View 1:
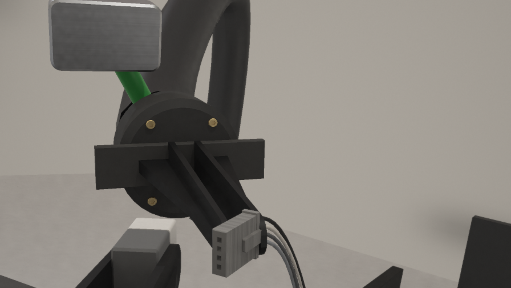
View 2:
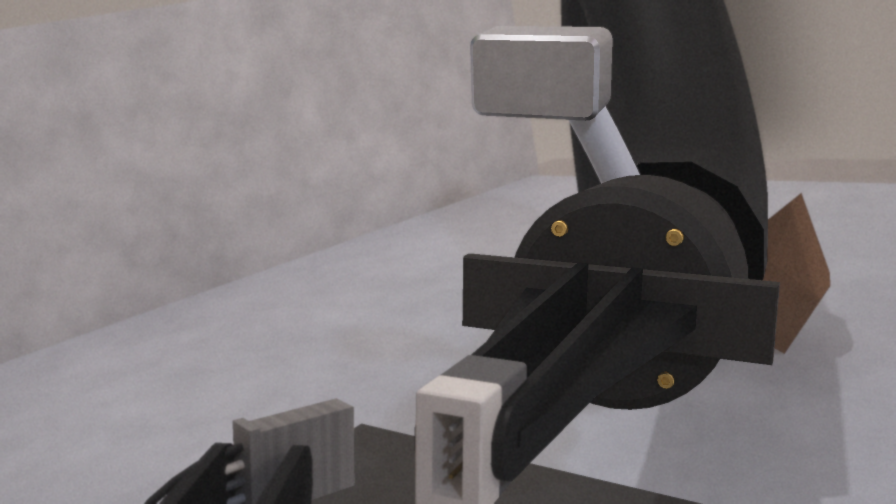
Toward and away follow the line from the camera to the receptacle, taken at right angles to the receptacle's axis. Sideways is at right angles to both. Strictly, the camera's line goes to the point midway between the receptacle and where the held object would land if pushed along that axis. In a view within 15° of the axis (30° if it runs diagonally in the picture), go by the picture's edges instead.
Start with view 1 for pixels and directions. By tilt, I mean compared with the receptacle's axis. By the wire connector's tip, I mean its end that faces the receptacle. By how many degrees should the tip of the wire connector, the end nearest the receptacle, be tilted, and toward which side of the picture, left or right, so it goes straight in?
24.4° to the right

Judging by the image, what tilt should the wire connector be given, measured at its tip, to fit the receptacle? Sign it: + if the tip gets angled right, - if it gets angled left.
24.4°

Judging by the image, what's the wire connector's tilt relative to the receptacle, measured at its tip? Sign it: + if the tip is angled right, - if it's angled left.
-24.4°

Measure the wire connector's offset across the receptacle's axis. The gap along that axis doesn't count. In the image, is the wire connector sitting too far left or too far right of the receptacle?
Right

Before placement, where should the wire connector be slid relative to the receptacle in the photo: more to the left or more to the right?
It should be slid more to the left.
